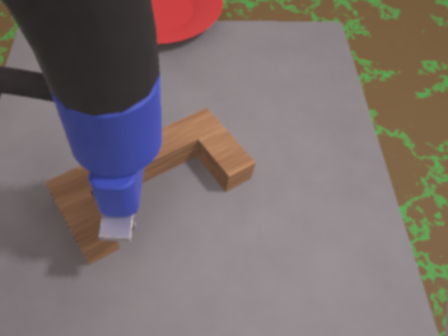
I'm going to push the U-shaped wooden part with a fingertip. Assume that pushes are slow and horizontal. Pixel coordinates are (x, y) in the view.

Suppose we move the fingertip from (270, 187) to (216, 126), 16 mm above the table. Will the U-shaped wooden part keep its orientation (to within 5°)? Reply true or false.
false
